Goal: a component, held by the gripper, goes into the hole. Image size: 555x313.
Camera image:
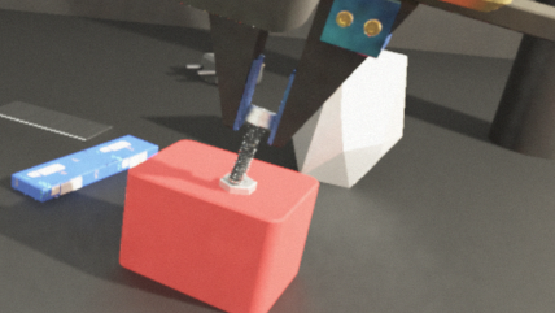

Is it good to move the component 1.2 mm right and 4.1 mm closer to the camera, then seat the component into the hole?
No. That move goes the wrong way. Swing the component's upper end 12° left and 15° closer to the camera, pivoting on its bottom. Move the component 1.2 mm right and 4.1 mm farther from the camera. Then slide it straight in.
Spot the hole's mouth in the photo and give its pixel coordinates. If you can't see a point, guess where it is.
(238, 180)
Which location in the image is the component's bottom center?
(234, 181)
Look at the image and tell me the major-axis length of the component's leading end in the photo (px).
17 px
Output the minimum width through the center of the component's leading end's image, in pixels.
2 px
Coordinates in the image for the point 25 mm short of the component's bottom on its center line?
(262, 115)
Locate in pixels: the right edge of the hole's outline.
(247, 181)
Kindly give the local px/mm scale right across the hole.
2.8
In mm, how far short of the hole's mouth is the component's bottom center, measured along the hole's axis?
1.0 mm
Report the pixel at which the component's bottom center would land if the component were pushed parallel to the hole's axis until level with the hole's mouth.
(234, 184)
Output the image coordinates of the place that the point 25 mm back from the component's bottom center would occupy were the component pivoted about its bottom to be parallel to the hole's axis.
(246, 114)
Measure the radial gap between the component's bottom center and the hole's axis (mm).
4.3 mm
